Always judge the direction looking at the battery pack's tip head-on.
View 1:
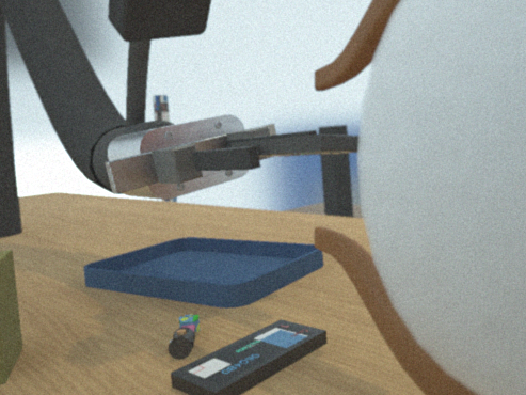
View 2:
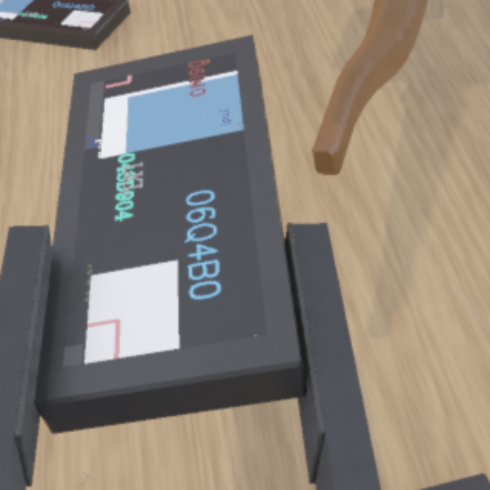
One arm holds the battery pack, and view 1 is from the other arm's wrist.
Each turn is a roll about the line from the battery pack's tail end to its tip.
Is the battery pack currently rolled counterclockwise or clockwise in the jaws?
clockwise
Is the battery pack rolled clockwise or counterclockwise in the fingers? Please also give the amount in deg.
13.3 deg clockwise
